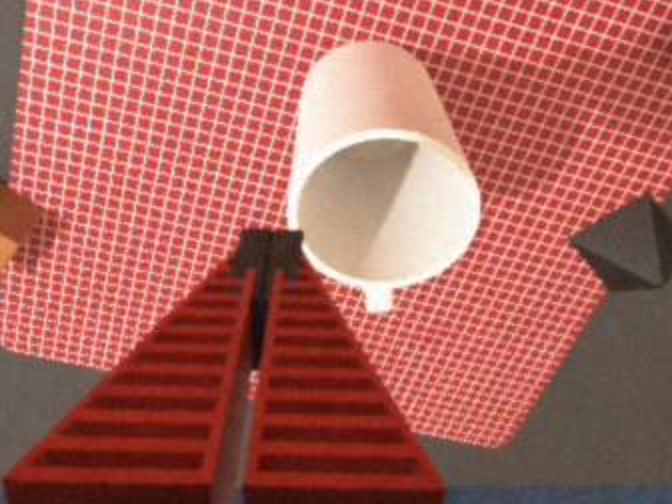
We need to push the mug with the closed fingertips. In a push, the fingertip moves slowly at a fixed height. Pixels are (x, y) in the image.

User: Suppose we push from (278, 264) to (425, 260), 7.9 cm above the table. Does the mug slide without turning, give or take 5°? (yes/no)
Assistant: no
